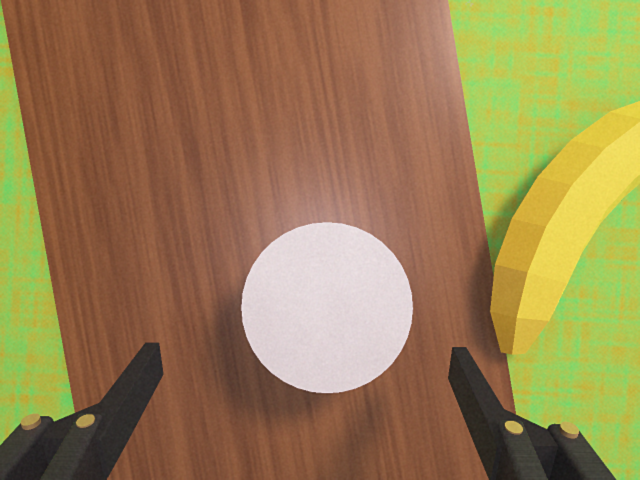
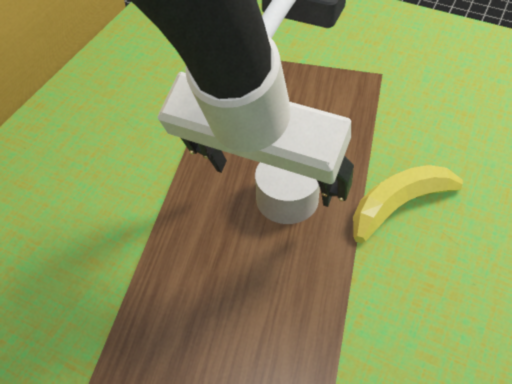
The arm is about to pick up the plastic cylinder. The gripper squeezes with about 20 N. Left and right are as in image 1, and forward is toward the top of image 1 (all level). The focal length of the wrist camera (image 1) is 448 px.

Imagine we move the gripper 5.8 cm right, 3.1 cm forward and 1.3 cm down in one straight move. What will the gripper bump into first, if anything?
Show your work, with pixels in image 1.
Path of the gripper's tip: (305, 361) to (453, 274)
Height above the table: 4.4 cm to 3.1 cm
After 3.4 cm, a finger hits the plastic cylinder at (243, 307).
Answer: The plastic cylinder
